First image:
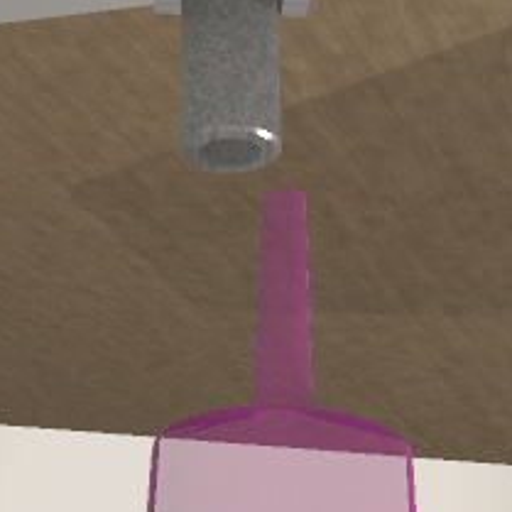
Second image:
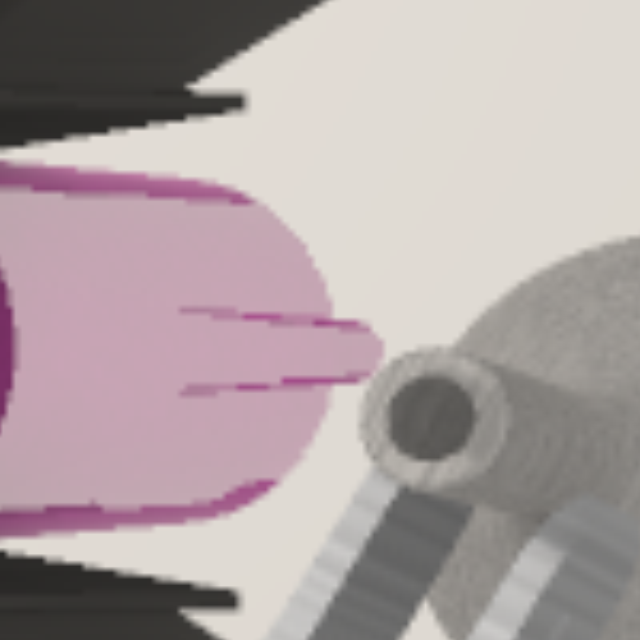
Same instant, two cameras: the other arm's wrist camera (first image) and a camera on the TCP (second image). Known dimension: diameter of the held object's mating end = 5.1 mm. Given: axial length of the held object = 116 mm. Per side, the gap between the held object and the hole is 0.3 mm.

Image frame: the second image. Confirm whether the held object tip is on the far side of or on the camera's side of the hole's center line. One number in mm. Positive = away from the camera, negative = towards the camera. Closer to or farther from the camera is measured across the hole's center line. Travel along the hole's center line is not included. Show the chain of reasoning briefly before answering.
The second image: tip at (352, 352), hole at (430, 418)
The first image: tip at (283, 199), hole at (230, 152)
Let g be the gap along the axis, d the offset away from the second image's camera, and s the offset downward in the second image
s ≈ -2.6 mm
In the second image it looks 5.7 mm out along the axis: 0.4 g + 0.91 d + 0.02 s = 5.7
In the first image it looks 4.4 mm out along the axis: 0.89 g - 0.04 d - 0.45 s = 4.4
Solving: g = 3.8 mm, d = 4.6 mm
Final answer: 4.6
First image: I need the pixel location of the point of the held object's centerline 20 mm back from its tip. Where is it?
(281, 408)
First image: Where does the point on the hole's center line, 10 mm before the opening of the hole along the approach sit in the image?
(231, 254)
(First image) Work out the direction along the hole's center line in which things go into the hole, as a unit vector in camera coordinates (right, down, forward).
[0.00, -0.84, 0.54]
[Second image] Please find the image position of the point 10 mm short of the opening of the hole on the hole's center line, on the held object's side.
(362, 397)
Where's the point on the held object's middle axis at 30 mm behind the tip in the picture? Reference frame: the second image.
(114, 350)
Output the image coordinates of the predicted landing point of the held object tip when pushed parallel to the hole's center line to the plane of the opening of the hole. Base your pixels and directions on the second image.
(377, 360)
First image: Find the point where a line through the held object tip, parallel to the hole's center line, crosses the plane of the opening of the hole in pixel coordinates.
(281, 162)
